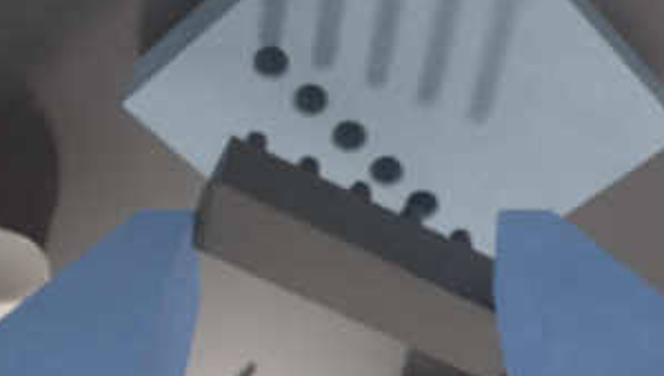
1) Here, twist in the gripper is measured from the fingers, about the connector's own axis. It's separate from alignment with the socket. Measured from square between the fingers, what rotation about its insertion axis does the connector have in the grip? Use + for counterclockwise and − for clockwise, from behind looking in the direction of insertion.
-27°
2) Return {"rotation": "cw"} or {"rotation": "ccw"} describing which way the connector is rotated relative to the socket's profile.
{"rotation": "ccw"}
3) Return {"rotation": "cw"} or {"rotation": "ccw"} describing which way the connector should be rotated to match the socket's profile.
{"rotation": "cw"}
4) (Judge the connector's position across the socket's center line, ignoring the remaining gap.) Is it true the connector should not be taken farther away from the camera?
Yes
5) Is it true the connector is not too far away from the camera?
No
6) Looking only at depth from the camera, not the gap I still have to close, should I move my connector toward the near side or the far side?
Toward the near side.
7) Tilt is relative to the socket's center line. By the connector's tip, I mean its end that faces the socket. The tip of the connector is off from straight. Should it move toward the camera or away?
toward
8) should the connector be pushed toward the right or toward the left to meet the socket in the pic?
toward the left
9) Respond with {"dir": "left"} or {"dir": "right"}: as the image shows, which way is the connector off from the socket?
{"dir": "right"}
